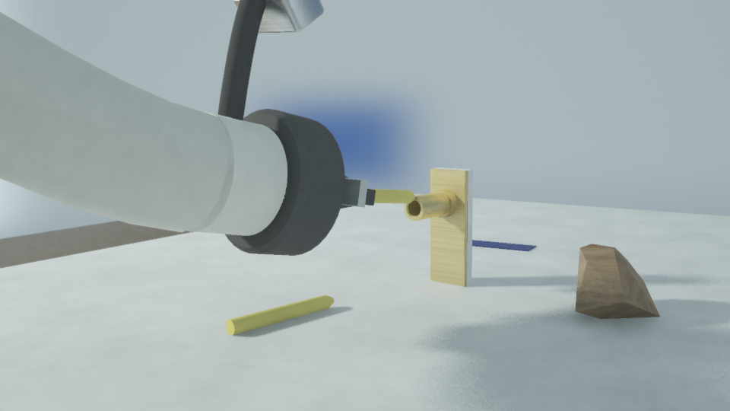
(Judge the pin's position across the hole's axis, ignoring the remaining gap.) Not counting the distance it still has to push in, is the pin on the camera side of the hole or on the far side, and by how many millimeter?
On the camera side, 1.8 mm.

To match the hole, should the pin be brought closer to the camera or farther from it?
Farther

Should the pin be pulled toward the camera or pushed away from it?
pushed

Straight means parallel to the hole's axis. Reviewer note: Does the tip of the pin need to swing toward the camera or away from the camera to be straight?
The tip needs to swing 3.0° toward the camera.

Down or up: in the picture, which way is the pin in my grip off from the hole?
up

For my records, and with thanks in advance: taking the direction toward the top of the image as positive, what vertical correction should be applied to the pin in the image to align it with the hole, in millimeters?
-8.6 mm

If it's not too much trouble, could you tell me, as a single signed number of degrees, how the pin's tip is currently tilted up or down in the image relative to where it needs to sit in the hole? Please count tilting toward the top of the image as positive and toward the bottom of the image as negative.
-6.0°

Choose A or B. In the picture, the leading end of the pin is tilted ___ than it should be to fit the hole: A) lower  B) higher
A

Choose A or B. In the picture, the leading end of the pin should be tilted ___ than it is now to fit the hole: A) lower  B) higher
B
